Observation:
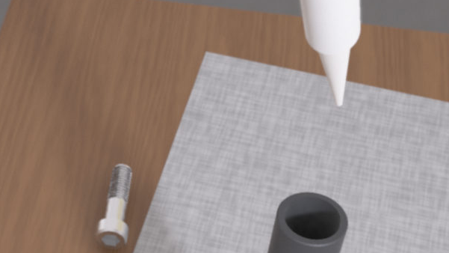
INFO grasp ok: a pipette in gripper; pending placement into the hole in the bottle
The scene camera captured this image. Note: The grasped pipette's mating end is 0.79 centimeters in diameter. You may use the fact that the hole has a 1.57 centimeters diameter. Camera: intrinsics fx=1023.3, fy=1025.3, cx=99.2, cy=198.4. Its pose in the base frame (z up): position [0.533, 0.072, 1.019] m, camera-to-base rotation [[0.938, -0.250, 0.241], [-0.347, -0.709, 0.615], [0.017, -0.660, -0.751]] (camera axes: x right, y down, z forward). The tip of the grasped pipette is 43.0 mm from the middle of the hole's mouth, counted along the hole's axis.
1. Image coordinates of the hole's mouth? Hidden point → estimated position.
[312, 217]
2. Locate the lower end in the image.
[338, 103]
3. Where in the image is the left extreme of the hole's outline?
[284, 210]
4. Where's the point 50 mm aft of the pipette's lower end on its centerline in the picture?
[331, 16]
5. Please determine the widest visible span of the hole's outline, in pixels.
57 px
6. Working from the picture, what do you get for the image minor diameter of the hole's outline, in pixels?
42 px
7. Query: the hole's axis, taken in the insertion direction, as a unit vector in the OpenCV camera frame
[-0.02, 0.66, 0.75]
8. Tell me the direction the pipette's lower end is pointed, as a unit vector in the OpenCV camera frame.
[0.25, 0.26, 0.93]
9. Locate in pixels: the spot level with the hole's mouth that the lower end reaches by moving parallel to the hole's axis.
[309, 216]
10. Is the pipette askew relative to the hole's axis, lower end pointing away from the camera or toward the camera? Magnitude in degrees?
away, 29°
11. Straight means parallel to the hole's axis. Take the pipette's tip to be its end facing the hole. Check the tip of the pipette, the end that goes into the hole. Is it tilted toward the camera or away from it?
Away from it
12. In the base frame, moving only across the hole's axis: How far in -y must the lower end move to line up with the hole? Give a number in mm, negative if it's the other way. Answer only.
+0.7
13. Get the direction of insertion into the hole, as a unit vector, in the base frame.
[0.00, 0.00, -1.00]
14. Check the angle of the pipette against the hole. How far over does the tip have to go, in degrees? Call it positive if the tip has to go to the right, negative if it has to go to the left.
-7°
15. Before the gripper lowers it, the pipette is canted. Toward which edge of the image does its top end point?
Left
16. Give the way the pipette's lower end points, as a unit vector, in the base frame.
[0.39, 0.31, -0.87]
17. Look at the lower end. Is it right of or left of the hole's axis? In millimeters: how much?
left, 1.0 mm
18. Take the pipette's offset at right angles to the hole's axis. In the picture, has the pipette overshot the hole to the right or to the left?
It has overshot to the left.
